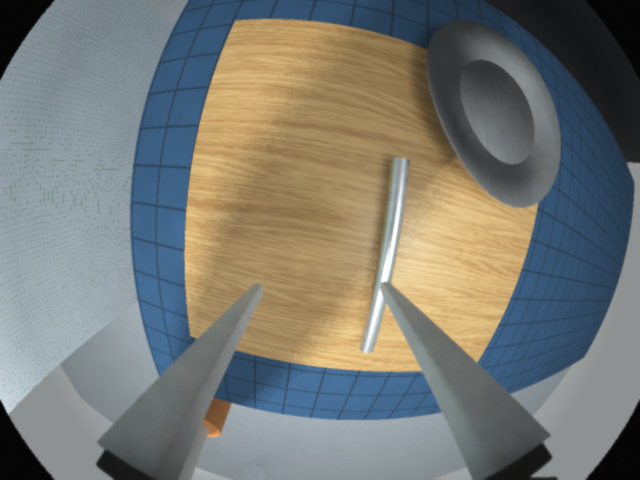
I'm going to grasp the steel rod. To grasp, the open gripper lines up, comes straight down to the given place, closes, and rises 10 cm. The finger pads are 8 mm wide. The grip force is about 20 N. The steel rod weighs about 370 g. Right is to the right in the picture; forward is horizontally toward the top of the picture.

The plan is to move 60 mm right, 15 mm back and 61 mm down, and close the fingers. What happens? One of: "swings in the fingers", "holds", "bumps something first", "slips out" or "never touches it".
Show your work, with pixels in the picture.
Open fingertips: (350, 274) and (424, 271)
Their height above the table: 21 mm
Way in: clear.
Between the pads: nothing. They close 4 mm short of it.
Answer: never touches it

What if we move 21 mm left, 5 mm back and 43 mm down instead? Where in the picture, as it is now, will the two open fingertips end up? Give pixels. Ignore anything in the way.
(251, 270) and (339, 269)

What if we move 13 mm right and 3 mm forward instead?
(284, 285) and (401, 281)

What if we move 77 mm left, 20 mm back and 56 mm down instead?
(201, 277) and (272, 279)

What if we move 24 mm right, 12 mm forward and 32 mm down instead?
(306, 254) and (402, 251)
